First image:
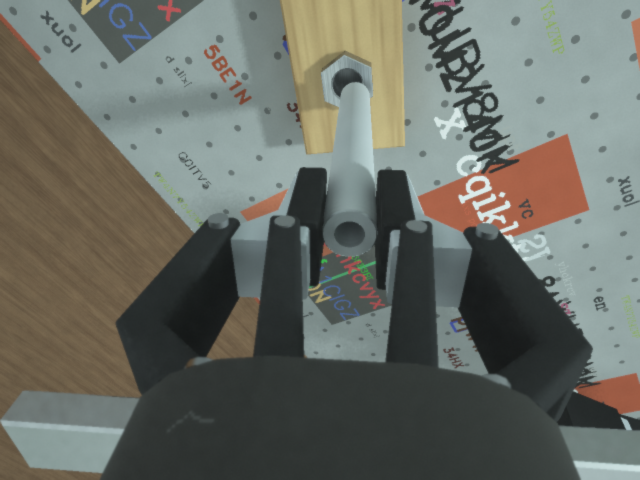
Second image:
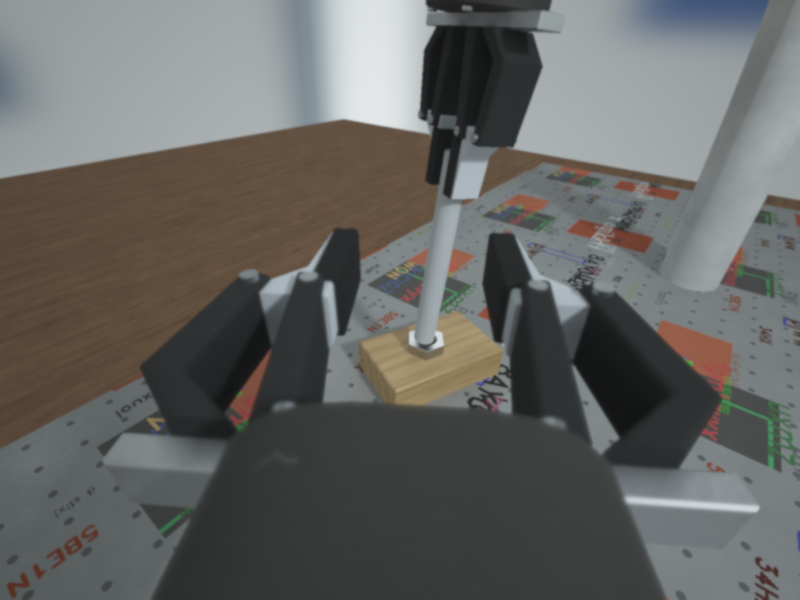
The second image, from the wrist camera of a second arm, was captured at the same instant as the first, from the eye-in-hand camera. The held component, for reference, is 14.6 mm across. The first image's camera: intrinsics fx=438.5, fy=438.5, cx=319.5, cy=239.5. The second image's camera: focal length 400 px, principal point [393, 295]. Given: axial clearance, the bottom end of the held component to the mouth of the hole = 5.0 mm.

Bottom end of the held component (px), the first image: [355, 97]
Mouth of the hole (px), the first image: [347, 85]
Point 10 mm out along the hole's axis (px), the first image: [346, 91]
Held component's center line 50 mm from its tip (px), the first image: [353, 130]
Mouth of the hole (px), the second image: [426, 338]
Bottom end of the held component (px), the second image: [423, 337]
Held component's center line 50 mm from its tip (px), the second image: [435, 277]
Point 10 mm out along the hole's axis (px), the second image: [427, 327]
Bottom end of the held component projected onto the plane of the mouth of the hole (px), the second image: [423, 343]
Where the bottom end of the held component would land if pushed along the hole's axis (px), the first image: [355, 93]

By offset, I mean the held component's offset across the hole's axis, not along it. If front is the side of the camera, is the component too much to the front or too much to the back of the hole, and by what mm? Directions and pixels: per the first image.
Too much to the back, 4 mm.

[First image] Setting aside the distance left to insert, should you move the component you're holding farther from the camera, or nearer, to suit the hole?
Nearer

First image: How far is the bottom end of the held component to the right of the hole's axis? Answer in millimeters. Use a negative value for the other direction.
5

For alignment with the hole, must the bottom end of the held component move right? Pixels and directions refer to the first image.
No

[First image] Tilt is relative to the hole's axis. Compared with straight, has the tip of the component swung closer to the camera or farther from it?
farther

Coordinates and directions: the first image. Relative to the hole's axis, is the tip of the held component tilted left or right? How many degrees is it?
Left, 0.8°

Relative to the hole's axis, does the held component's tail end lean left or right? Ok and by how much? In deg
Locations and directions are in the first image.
Right, 0.8°
